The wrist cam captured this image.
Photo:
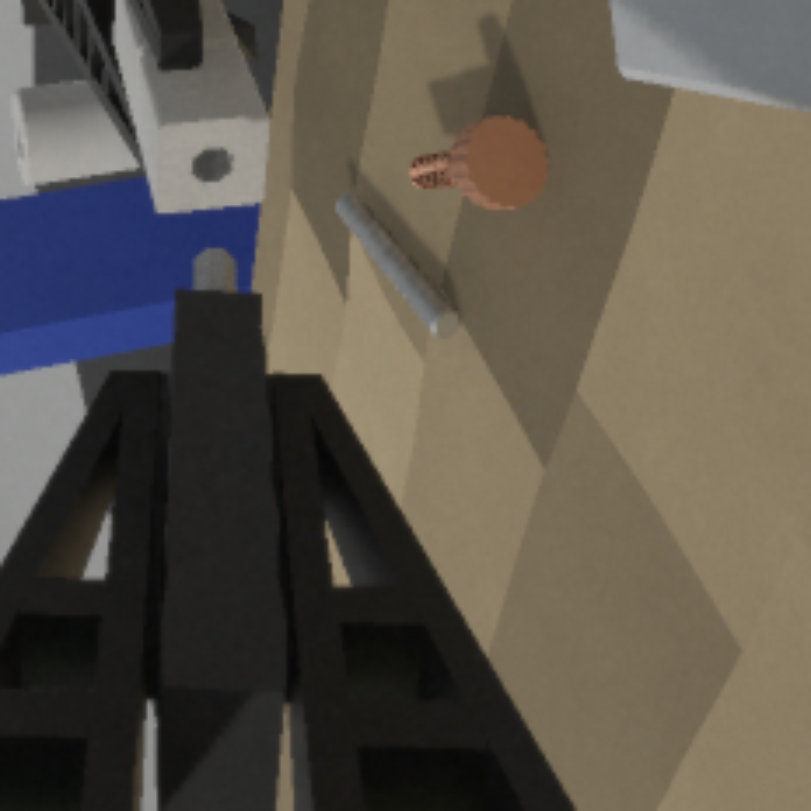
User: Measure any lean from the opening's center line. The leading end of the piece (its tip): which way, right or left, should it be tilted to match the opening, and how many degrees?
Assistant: Left, 9.3°

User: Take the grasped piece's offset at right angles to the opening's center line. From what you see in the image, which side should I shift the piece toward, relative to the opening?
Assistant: The right

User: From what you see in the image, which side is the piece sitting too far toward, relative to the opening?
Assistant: The left

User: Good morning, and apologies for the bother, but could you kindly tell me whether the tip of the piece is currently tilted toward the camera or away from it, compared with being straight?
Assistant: Away

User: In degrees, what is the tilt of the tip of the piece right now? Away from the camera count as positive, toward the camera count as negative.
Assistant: +13.2°

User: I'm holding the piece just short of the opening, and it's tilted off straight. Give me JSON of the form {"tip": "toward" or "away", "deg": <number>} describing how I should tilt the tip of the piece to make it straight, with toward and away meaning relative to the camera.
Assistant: {"tip": "toward", "deg": 13.2}
